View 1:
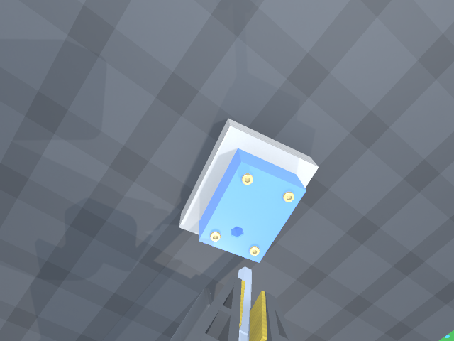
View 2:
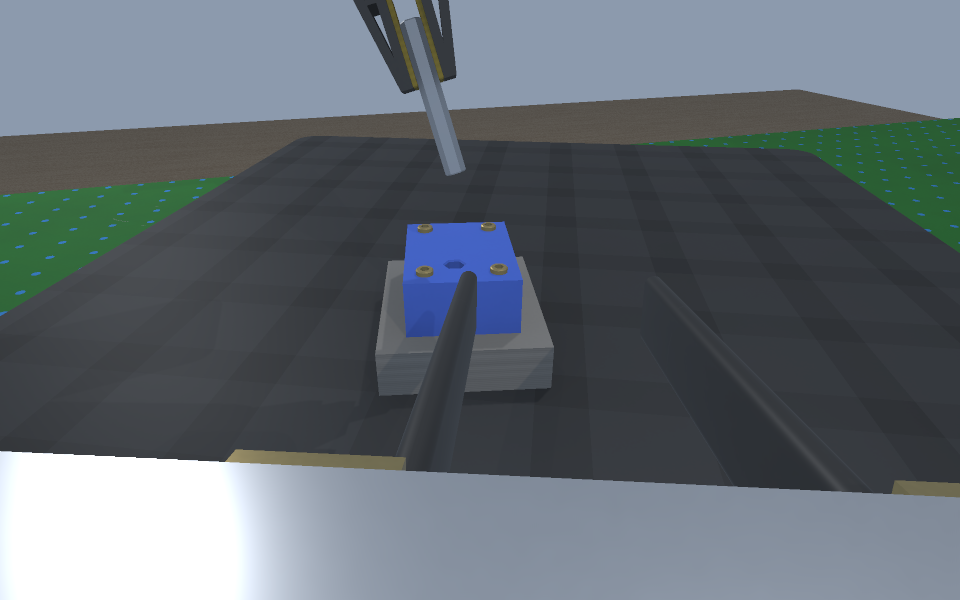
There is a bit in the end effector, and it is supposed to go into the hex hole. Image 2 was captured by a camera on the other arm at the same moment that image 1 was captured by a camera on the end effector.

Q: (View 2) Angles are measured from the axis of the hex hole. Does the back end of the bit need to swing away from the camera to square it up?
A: No

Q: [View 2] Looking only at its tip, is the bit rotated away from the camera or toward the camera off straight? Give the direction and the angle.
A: Toward the camera, 12°

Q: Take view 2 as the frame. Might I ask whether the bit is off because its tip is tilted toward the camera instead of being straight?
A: Yes

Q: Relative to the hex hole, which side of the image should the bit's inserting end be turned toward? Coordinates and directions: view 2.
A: Left

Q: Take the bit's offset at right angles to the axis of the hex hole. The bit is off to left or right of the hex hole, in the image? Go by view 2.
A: Right

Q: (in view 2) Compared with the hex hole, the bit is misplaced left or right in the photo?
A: Right

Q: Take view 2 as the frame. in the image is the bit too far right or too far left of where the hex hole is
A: too far right
